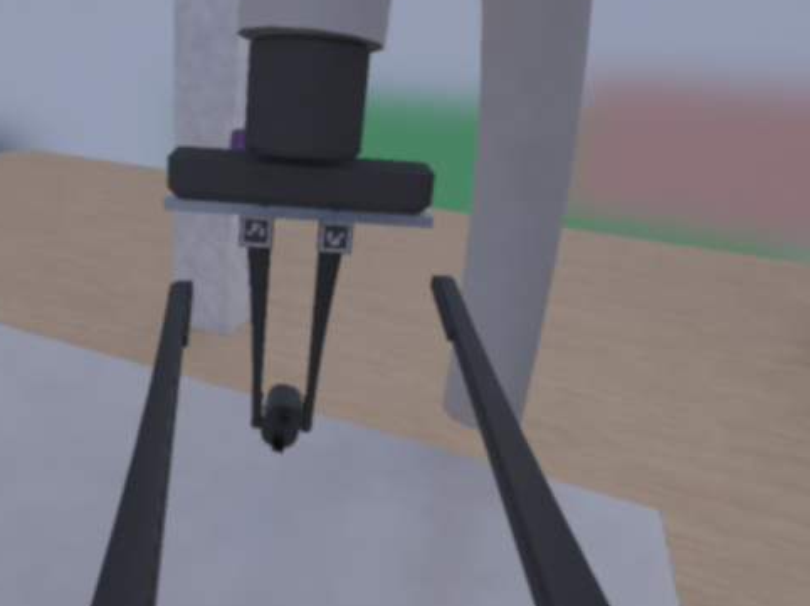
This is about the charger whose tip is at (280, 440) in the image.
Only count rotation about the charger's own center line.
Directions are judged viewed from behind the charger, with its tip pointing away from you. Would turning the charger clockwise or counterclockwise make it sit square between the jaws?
clockwise
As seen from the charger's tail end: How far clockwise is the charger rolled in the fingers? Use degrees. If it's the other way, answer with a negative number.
-11
